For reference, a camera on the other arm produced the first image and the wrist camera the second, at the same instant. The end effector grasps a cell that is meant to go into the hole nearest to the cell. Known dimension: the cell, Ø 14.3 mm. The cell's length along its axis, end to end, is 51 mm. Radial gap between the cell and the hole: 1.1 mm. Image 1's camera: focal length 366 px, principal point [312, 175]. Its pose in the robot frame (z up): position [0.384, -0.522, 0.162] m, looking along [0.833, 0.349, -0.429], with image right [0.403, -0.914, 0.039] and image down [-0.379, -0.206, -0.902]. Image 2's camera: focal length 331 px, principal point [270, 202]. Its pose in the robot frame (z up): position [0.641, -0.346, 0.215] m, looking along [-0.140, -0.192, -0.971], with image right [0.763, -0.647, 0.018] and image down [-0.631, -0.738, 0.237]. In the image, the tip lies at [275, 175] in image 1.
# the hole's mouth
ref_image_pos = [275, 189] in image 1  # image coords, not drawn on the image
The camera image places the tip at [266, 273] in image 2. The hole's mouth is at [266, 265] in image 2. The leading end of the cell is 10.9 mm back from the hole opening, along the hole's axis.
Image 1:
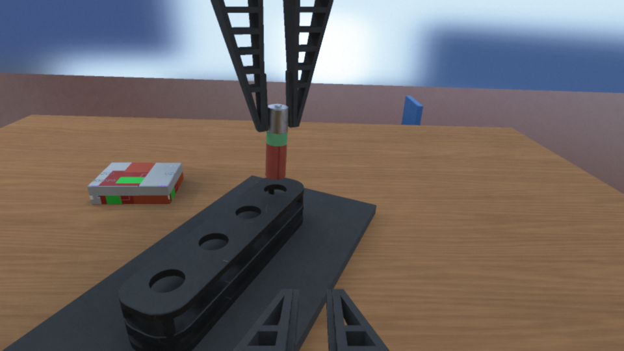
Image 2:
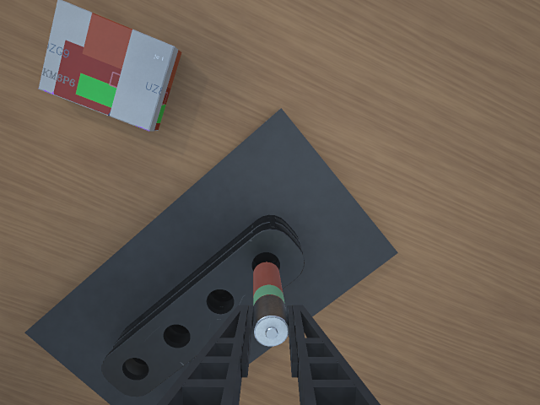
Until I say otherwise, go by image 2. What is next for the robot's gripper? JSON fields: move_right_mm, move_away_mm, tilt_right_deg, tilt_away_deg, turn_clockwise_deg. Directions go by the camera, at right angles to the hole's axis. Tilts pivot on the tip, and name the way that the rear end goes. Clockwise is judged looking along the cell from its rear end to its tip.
{"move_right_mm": -0.1, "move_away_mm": 0.0, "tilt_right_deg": -2, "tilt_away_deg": -1, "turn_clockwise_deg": 0}
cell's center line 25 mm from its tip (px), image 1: [276, 142]
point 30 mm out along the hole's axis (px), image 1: [275, 150]
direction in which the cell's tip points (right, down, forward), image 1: [-0.08, 0.90, 0.43]
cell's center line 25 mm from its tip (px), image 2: [268, 298]
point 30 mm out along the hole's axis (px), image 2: [266, 291]
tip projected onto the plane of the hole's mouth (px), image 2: [266, 265]
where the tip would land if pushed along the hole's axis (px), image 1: [275, 189]
